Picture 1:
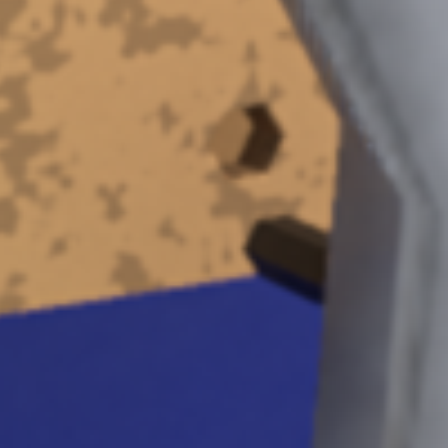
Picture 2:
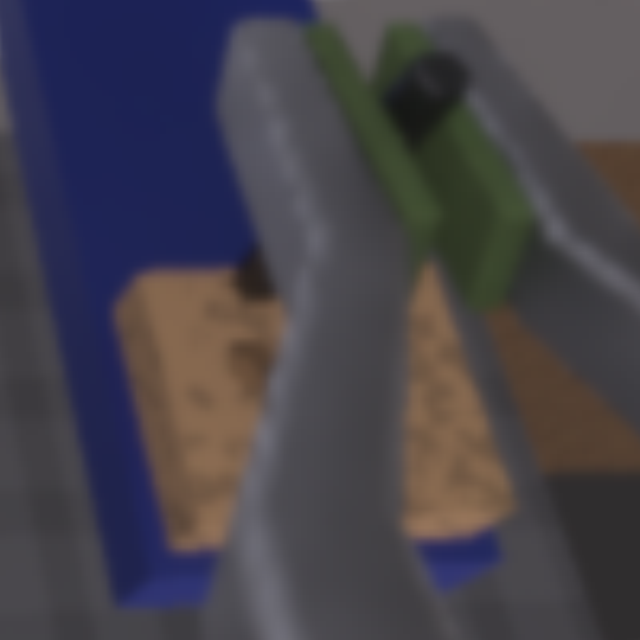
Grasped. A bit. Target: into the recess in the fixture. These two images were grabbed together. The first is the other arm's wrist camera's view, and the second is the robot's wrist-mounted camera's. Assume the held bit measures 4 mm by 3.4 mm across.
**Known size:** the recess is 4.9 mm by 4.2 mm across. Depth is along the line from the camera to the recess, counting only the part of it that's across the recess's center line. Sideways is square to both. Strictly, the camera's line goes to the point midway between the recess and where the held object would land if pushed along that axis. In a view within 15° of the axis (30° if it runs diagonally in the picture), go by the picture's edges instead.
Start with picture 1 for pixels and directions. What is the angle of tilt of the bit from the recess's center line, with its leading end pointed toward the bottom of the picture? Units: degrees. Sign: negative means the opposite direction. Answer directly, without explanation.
0

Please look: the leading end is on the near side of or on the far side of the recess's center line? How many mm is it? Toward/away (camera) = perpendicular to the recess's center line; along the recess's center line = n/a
far side, 2 mm

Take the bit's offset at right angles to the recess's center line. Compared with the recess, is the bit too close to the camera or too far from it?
Too far

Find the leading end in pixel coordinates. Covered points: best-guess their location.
(271, 244)

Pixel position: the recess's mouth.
(247, 143)

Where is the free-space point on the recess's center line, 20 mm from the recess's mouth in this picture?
(397, 201)

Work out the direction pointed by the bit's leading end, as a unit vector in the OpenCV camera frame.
[-0.51, -0.09, 0.86]

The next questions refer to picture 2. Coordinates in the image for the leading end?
(252, 285)

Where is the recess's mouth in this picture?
(255, 363)

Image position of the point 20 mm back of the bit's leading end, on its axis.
(330, 198)

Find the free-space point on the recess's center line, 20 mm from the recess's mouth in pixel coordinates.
(334, 285)

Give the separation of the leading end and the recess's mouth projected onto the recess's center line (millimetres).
3 mm

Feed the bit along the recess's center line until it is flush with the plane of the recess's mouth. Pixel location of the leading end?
(240, 298)

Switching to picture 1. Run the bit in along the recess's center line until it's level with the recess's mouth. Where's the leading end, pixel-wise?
(247, 233)
